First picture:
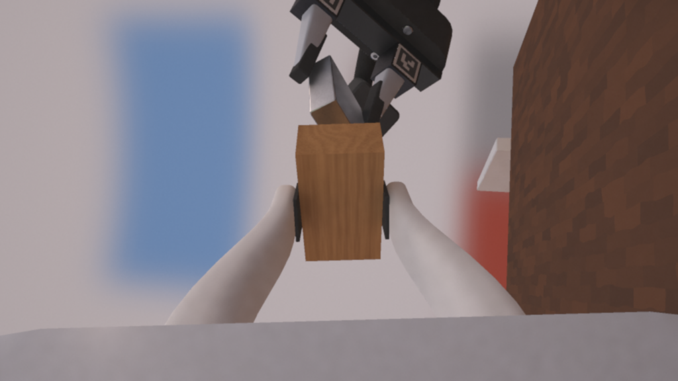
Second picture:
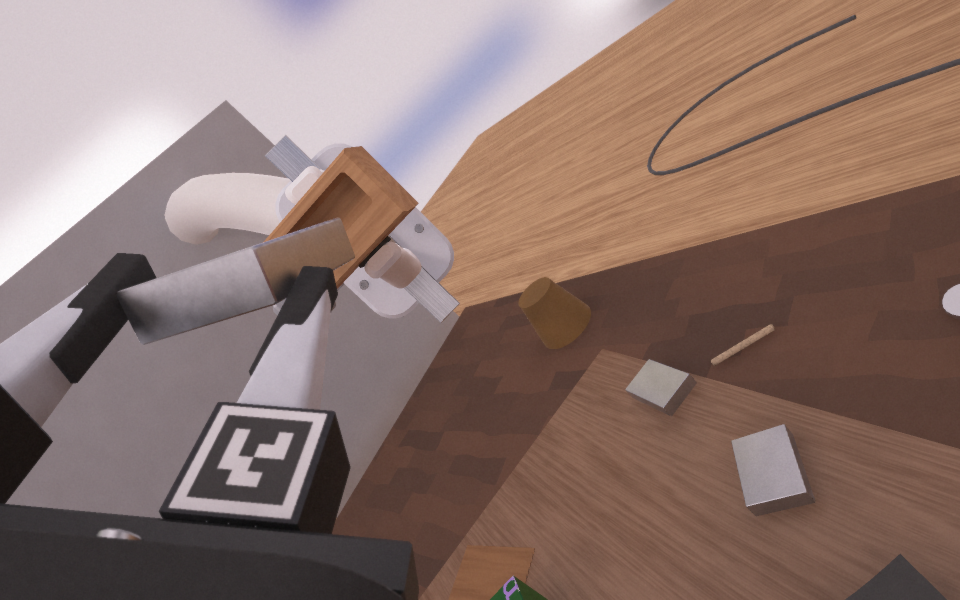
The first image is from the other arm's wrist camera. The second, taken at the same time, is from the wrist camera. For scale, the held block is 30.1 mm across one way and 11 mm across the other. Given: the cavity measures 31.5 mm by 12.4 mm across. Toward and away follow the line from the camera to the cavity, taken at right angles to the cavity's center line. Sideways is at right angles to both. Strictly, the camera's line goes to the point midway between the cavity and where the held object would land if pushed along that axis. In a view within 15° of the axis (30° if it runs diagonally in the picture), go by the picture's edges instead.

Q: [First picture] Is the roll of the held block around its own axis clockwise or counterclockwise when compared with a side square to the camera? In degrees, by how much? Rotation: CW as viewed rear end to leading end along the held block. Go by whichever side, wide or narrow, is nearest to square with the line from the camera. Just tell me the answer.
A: clockwise, 22°
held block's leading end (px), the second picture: [296, 254]
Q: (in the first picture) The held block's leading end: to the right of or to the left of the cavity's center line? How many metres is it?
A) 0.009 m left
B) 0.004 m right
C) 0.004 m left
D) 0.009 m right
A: B
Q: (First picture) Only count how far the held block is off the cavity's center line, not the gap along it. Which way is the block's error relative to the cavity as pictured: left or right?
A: Right
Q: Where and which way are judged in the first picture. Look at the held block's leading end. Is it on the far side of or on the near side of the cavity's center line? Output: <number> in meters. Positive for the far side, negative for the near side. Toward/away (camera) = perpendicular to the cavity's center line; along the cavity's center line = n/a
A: -0.002
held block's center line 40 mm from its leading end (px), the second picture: [198, 296]
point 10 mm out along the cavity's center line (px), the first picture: [332, 163]
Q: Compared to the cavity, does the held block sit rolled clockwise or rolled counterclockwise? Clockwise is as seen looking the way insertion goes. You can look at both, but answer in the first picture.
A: clockwise
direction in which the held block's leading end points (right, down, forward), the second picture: [0.12, -0.28, 0.95]
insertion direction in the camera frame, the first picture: [0.01, 0.61, -0.79]
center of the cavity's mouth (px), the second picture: [324, 223]
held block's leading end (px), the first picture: [341, 137]
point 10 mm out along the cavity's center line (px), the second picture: [311, 229]
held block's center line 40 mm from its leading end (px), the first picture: [335, 89]
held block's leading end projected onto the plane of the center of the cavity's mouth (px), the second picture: [329, 235]
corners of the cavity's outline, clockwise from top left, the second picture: [342, 170], [374, 200], [307, 273], [277, 244]
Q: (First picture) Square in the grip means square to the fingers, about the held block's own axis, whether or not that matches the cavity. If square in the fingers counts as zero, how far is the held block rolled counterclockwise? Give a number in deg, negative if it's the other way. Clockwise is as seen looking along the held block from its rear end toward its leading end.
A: 21
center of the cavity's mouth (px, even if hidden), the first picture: [332, 180]
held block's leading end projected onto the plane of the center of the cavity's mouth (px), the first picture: [343, 175]
